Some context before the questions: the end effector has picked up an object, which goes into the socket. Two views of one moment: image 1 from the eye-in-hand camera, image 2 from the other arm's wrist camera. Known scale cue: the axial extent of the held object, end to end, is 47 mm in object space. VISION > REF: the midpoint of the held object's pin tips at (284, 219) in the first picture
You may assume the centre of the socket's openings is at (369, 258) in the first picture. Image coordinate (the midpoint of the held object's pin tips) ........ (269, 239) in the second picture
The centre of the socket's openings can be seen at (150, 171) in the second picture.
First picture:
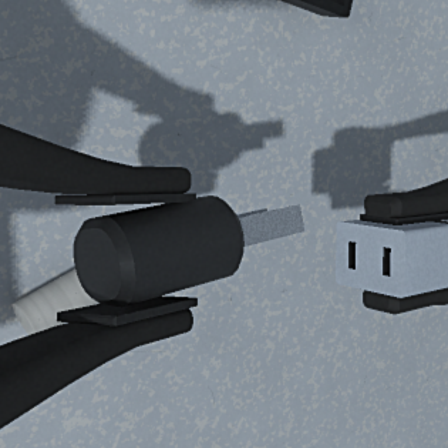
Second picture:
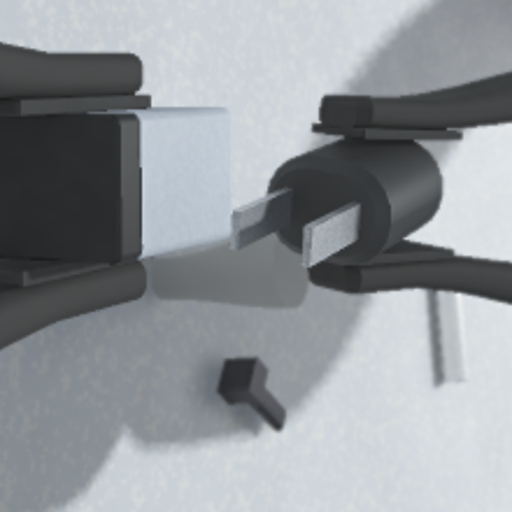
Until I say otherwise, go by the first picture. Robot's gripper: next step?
Tilt the object's rear end 6 degrees toward the top of the picture and 3 degrees toward the viewer, pivoting on its tip. Twist it 10 degrees clockwise, as seen from its rear end. Shift the object 12.4 mm toward the bottom of the picture and 3.5 mm away from the viewer. Then push it straight in.
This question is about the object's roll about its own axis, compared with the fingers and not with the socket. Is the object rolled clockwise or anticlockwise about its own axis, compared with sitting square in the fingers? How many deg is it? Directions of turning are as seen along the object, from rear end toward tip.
5 degrees anticlockwise
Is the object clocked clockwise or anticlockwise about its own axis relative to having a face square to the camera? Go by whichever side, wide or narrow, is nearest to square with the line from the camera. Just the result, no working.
clockwise
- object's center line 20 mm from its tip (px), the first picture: (213, 236)
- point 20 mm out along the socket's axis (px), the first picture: (313, 267)
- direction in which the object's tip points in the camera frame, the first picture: [0.70, -0.16, 0.69]
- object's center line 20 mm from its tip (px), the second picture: (325, 211)
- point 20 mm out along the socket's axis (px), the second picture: (228, 161)
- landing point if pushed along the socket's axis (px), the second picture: (157, 266)
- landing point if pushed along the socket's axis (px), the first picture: (372, 210)
